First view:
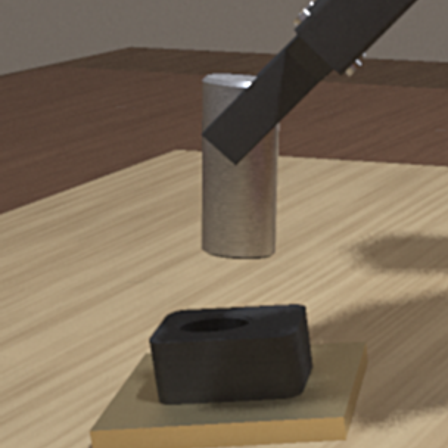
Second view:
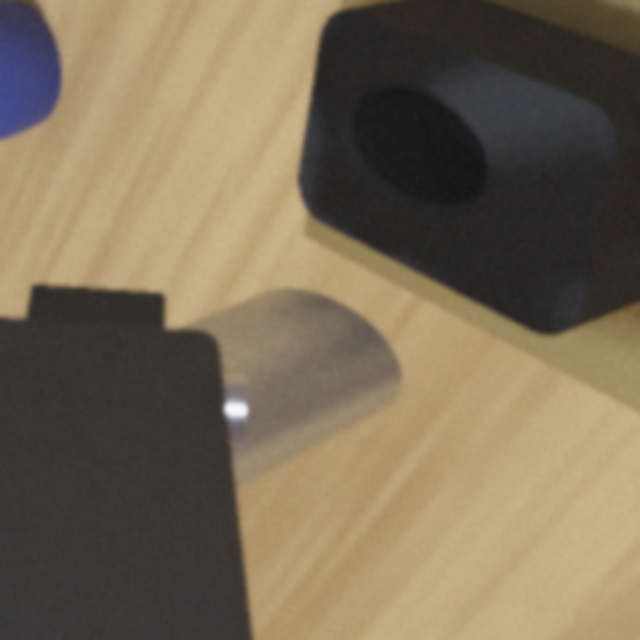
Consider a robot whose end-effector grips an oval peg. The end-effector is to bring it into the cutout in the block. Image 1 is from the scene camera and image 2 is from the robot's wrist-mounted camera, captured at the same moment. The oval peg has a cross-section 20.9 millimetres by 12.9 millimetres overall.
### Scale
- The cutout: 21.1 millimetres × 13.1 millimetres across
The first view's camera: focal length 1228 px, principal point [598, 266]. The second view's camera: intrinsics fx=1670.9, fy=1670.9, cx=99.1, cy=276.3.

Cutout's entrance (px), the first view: [214, 322]
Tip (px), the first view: [238, 253]
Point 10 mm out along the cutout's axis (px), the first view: [209, 292]
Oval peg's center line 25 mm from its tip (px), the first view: [240, 169]
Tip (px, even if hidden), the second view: [326, 348]
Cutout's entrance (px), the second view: [411, 147]
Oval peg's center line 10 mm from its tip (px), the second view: [270, 375]
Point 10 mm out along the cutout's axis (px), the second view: [354, 162]
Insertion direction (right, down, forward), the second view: [0.77, -0.22, 0.60]
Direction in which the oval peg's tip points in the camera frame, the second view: [0.67, -0.25, 0.70]
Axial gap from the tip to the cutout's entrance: 26.1 mm
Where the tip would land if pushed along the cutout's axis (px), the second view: [479, 293]
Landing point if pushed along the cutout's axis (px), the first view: [249, 337]
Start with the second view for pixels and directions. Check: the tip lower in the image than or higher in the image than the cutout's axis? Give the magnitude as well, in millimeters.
18.7 mm lower
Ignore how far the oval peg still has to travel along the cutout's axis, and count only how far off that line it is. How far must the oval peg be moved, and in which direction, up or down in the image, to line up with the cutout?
18.7 mm up
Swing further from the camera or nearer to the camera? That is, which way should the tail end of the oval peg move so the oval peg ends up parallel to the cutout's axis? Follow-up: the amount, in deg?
7 degrees further
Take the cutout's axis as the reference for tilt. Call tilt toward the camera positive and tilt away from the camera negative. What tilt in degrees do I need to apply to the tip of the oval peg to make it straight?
+7°
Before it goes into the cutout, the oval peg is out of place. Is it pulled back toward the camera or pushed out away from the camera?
Pulled back
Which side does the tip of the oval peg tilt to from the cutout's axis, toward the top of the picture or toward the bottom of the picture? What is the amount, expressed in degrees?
3 degrees up
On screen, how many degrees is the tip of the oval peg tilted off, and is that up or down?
3°, up
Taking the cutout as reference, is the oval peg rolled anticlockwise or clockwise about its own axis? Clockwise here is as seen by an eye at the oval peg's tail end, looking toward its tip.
Anticlockwise
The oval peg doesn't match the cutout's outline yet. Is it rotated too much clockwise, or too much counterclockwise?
It's rotated too much counterclockwise.
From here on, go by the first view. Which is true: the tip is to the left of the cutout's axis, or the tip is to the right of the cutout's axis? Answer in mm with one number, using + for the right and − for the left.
9.7
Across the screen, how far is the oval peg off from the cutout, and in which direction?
9.7 mm to the right
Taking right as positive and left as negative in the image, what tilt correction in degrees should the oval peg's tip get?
8°
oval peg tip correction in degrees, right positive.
8
